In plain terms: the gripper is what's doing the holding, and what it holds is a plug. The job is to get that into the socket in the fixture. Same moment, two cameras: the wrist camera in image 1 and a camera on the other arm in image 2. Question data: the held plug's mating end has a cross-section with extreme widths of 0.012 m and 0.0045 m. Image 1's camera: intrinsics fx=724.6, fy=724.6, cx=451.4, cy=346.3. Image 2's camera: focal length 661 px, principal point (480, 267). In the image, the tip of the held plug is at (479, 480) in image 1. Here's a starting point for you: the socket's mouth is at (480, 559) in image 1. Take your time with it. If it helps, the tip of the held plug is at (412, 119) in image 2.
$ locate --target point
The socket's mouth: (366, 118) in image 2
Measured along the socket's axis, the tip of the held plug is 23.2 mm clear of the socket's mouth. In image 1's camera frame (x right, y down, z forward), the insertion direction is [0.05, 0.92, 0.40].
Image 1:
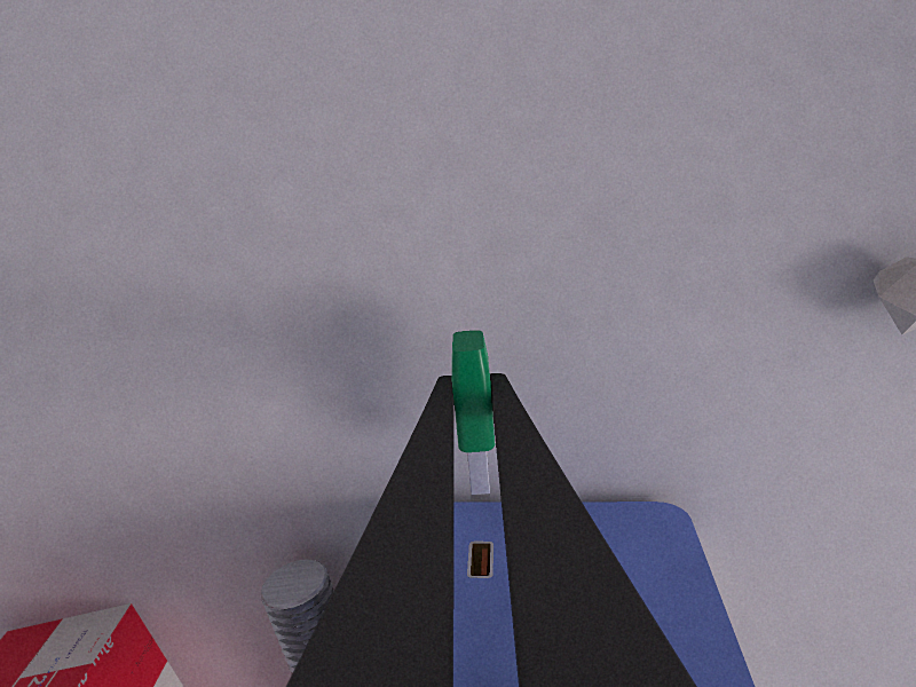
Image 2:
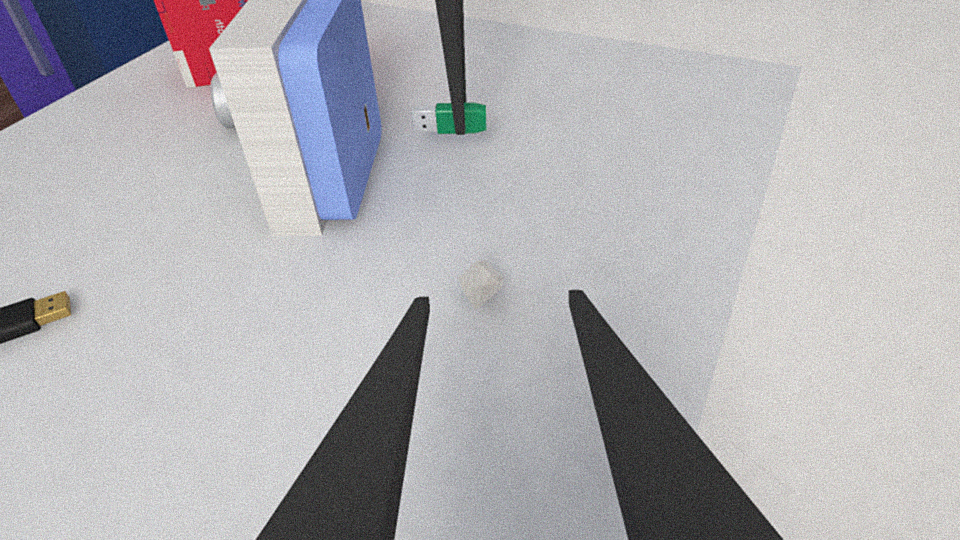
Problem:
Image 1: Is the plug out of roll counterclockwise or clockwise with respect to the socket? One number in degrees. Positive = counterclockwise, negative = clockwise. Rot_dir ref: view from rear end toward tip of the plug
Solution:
4

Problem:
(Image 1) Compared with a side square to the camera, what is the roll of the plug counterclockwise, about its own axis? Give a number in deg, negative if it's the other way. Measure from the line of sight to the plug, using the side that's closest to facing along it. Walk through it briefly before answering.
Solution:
Across its tip, its midline runs from (470, 481) to (489, 480)
Square to the camera, that would run from (470, 481) to (489, 479)
So it's rolled about 1° clockwise
Answer: -1

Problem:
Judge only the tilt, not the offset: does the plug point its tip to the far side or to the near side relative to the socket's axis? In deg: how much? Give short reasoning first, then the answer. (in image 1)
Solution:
Tip at (479, 480)
30 mm back along its center line: (470, 367)
If it were straight, that would be at (475, 367)
The difference has a component of 0.9 px to the far side
At about 1.89 px/mm, that's 0.9 / 1.89 = 0.5 mm
Its rear end leans asin(0.5 / 30) = 1° that way, so its tip points to the near side
Answer: near side, 1 deg

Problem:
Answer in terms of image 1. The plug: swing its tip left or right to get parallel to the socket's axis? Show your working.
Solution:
Tip at (479, 480)
30 mm back along its center line: (470, 367)
If it were straight, that would be at (475, 367)
The difference has a component of 4.6 px left
At about 4.46 px/mm, that's 4.6 / 4.46 = 1.0 mm
Its rear end leans asin(1.0 / 30) = 2° that way, so its tip points right
Answer: left

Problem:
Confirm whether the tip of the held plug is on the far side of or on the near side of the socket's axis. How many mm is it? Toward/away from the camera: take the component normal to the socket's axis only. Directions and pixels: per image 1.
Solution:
far side, 0.3 mm
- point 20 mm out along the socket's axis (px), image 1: (477, 492)
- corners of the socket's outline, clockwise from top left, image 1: (472, 543), (490, 543), (489, 575), (470, 575)
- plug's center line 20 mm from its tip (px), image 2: (453, 118)
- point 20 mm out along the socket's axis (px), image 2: (406, 118)
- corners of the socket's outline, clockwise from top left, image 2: (365, 105), (369, 126), (367, 131), (363, 109)
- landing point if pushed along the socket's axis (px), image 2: (366, 119)
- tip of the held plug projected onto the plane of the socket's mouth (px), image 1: (483, 558)

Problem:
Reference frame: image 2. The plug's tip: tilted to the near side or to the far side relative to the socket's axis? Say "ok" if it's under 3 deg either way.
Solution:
ok

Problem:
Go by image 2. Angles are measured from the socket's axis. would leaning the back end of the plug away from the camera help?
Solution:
no
